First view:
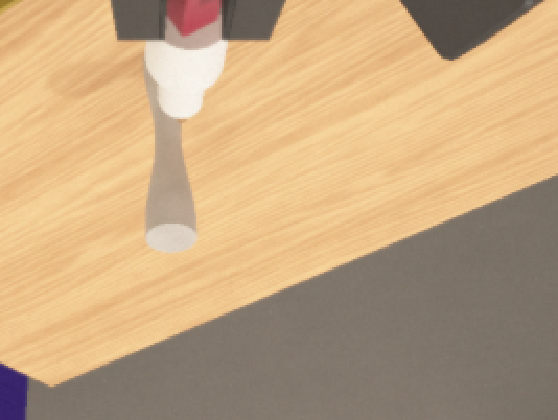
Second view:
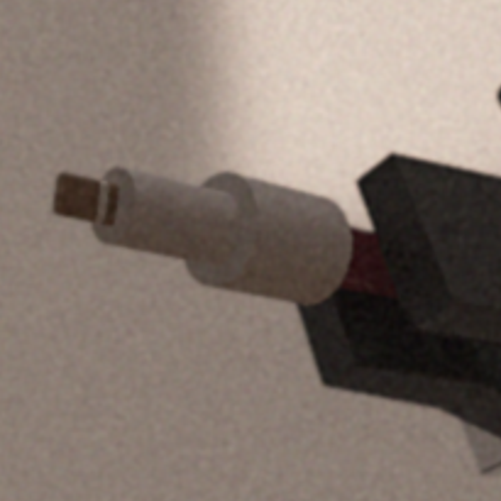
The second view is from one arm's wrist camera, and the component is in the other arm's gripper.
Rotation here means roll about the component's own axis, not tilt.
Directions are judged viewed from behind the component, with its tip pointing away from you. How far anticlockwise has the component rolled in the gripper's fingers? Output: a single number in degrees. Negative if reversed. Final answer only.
31
